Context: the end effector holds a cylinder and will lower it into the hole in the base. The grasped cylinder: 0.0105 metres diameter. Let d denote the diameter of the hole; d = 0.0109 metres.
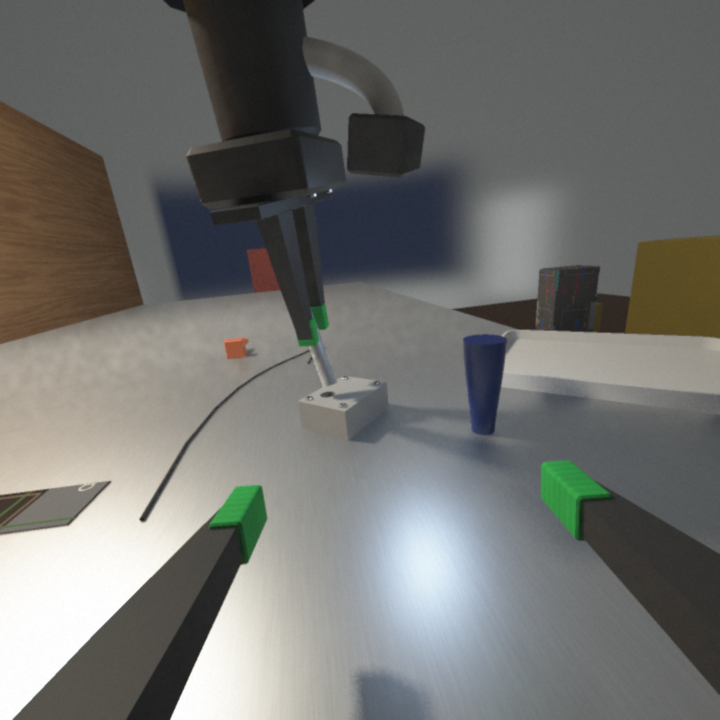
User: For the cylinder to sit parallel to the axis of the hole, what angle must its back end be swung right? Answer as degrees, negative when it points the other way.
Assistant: 13
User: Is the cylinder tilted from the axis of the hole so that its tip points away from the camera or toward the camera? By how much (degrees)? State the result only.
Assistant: toward, 20°
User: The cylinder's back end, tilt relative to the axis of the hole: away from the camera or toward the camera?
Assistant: away
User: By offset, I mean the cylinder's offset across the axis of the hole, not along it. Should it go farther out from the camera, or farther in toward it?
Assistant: Farther out from the camera, 4.7 mm.
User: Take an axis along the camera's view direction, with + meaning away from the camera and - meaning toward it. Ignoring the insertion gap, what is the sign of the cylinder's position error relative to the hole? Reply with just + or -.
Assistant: -
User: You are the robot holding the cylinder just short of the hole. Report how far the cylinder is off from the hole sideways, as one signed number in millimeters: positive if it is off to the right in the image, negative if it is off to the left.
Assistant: +2.9 mm
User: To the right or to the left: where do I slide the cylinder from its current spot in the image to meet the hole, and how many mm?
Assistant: To the left, 2.9 mm
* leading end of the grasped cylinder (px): x=330, y=385
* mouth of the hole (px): x=327, y=394
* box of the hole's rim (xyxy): [319, 391, 335, 397]
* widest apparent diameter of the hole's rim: 15 px
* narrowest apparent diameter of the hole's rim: 6 px
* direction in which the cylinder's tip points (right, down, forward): [0.34, 0.94, -0.03]
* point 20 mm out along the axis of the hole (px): x=324, y=367
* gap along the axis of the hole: 8.3 mm
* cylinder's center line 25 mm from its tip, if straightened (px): x=326, y=350
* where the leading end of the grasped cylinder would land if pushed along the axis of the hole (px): x=332, y=396
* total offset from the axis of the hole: 5.5 mm
